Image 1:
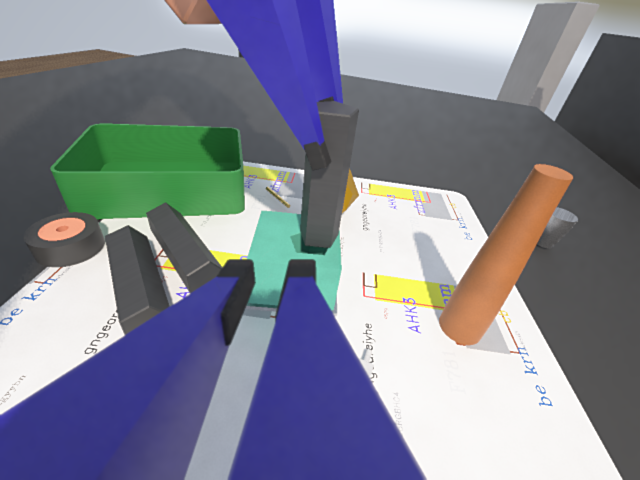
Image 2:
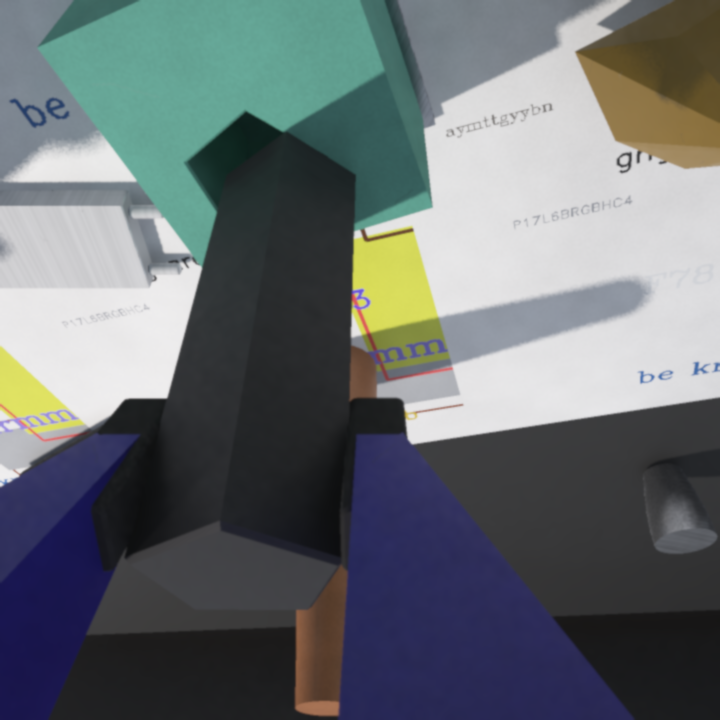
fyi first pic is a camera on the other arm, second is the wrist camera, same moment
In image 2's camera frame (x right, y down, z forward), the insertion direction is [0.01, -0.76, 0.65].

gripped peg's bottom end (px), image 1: [318, 237]
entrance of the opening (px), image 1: [311, 241]
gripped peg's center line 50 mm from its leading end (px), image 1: [326, 174]
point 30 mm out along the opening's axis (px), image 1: [315, 205]
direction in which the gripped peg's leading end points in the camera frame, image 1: [-0.10, 0.79, 0.60]
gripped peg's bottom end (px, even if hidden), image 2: [293, 190]
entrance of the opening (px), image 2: [259, 179]
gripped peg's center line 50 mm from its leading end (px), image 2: [270, 353]
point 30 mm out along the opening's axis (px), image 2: [242, 268]
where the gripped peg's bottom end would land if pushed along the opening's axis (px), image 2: [293, 190]
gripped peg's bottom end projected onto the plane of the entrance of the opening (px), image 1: [318, 237]

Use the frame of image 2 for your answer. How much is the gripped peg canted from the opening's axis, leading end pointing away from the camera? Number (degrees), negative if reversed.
+1

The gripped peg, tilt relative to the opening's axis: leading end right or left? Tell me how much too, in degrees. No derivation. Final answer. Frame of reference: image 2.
0°

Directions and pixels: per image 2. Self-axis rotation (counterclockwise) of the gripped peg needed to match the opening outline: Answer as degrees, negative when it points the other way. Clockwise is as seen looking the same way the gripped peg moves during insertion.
+2

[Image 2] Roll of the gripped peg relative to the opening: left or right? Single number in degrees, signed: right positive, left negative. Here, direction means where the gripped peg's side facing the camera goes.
+2

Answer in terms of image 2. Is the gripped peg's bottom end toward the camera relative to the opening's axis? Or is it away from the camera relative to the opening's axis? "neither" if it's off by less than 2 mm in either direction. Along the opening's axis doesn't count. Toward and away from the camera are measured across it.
neither

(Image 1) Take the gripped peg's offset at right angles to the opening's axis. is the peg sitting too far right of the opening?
yes

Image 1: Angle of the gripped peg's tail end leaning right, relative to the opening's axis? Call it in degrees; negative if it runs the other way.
-1

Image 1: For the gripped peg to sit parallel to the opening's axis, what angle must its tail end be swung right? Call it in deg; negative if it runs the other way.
+1
